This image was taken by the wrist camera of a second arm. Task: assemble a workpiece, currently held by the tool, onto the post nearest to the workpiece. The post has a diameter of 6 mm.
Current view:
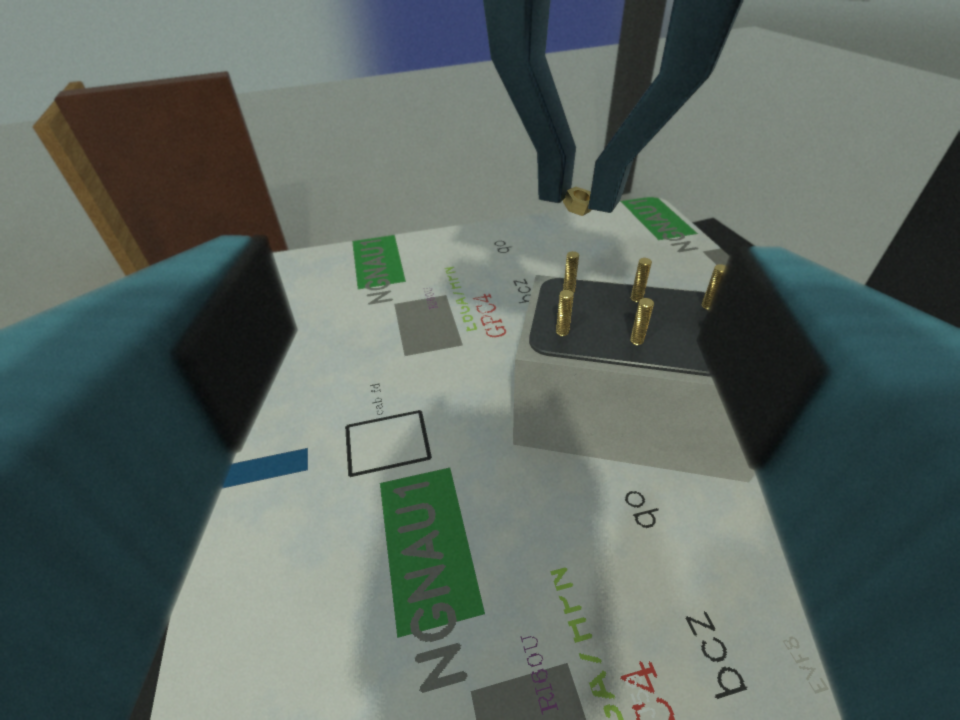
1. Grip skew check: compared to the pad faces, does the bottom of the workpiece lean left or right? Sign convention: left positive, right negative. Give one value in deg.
16
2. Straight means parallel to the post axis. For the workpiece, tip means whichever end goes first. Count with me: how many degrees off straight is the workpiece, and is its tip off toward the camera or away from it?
4 degrees, away from the camera.
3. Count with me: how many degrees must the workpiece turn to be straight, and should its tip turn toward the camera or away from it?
4 degrees, toward the camera.
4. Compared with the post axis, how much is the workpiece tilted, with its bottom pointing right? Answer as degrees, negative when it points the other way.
-16
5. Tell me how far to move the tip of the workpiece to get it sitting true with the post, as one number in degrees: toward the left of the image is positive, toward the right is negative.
-16°
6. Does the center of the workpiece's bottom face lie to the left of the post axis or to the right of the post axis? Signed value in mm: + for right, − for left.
0.0
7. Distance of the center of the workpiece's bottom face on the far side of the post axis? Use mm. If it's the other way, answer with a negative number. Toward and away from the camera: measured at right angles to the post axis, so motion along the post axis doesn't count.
0.0
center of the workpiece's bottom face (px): (576, 207)
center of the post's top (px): (566, 293)
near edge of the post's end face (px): (566, 297)
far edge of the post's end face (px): (567, 289)
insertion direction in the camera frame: [0.03, 0.72, 0.69]
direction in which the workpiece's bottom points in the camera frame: [-0.22, 0.61, 0.76]
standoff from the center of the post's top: 39.2 mm
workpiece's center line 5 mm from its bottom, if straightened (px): (577, 194)
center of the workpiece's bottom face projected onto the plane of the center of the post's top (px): (566, 293)
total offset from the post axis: 0.0 mm
